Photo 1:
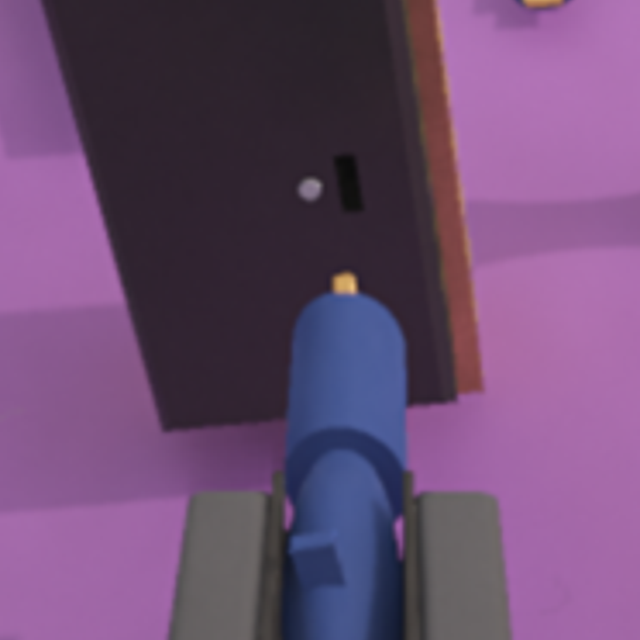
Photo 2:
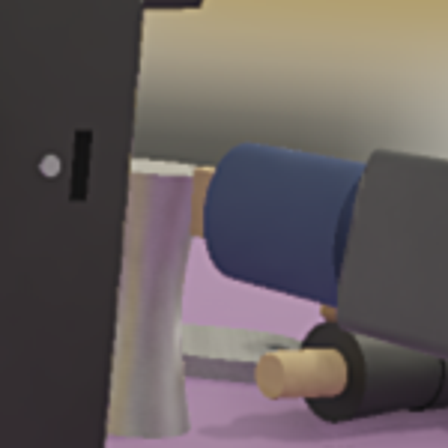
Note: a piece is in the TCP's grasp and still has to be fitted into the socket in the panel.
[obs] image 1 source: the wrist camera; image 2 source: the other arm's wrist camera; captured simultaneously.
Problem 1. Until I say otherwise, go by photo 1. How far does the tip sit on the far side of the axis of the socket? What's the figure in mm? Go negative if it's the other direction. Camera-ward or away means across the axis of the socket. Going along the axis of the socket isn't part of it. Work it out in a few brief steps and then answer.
Photo 1: tip at [350, 301], socket at [348, 183]
Photo 2: tip at [196, 201], socket at [80, 165]
Let g be the gap along the axis, d the offset away from photo 1's camera, and s the offset to the right in photo 1
s ≈ 0.4 mm
In photo 1 it looks 10.4 mm out along the axis: 0.58 g + 0.82 d = 10.4
In photo 2 it looks 0.9 mm across the axis (down is positive): 1.0 d - 0.01 s = 0.9
Solving: g = 16.7 mm, d = 0.9 mm
Answer: 0.9

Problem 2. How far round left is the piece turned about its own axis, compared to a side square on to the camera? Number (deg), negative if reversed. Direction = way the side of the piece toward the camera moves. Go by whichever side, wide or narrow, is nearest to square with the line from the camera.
12

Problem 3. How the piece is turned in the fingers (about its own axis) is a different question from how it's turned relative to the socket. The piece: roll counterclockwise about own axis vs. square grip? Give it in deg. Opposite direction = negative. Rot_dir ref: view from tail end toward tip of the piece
11
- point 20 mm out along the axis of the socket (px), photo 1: [345, 317]
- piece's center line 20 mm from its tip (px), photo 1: [346, 471]
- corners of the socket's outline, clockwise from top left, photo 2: [75, 129], [92, 129], [86, 201], [68, 201]
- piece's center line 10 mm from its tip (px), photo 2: [274, 218]
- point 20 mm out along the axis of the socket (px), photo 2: [219, 196]
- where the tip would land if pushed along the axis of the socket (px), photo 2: [82, 175]
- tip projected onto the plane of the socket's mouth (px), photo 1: [352, 191]

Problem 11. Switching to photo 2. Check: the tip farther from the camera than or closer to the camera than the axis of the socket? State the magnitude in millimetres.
0.4 mm farther

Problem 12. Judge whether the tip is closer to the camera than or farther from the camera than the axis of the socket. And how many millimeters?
0.4 mm farther
